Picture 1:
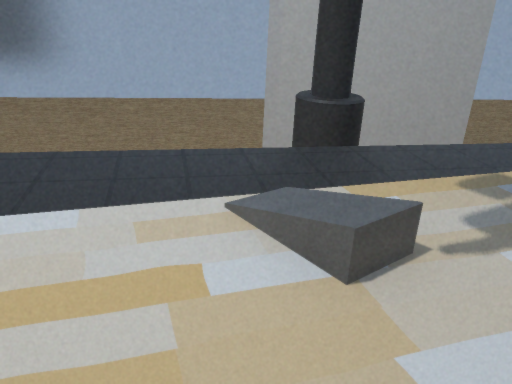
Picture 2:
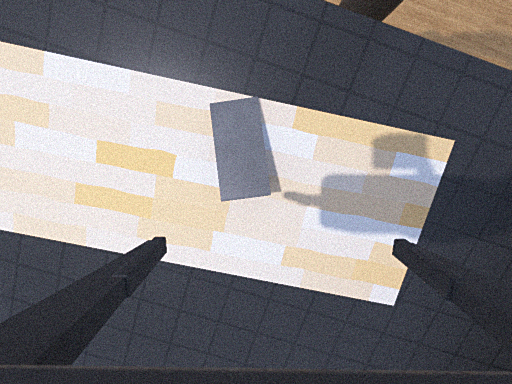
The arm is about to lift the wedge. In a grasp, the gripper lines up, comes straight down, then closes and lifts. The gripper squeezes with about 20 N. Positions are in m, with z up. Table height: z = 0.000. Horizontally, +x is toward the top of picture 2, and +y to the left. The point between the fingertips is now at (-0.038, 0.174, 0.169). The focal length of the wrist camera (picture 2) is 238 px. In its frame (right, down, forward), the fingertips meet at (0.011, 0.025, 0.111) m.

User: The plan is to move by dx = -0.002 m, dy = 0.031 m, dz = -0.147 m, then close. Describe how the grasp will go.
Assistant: It's held firmly, and lifts cleanly.
